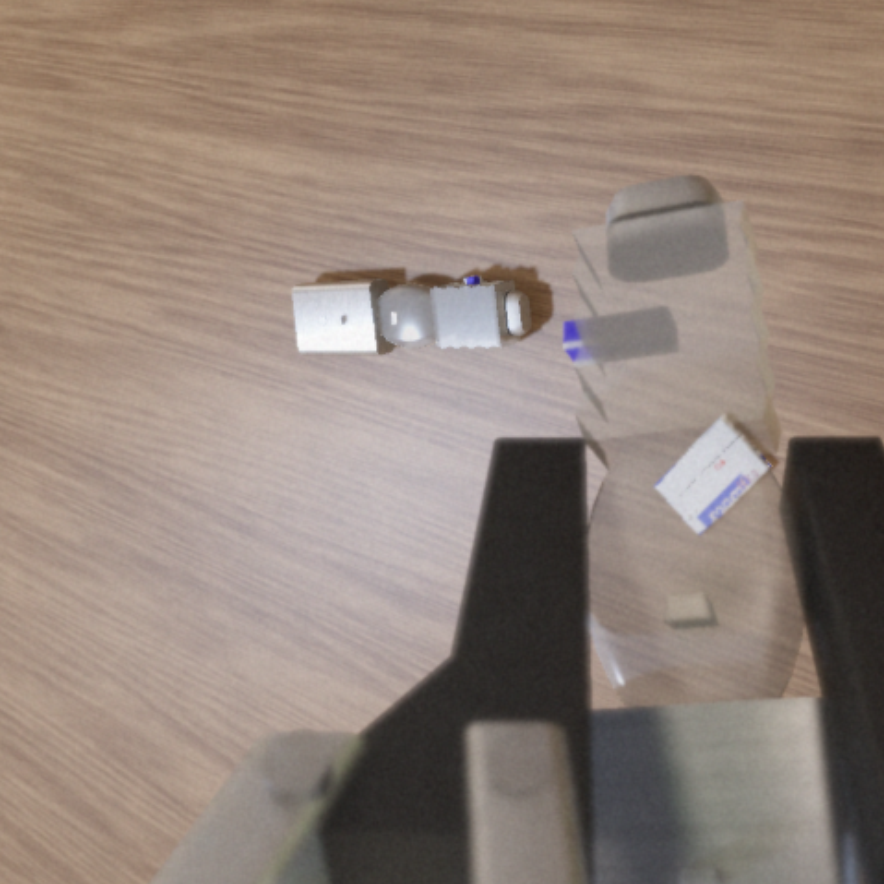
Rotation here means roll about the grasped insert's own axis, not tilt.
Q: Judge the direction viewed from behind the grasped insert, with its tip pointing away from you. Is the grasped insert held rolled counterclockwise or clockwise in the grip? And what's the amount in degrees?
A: Counterclockwise, 16.8 degrees

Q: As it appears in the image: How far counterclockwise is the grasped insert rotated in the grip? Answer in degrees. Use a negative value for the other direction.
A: 16.8

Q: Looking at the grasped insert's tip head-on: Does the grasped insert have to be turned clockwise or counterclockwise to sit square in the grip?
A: Counterclockwise

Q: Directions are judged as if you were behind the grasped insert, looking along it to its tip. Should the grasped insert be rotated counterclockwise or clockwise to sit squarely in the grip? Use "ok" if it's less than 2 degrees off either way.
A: Clockwise
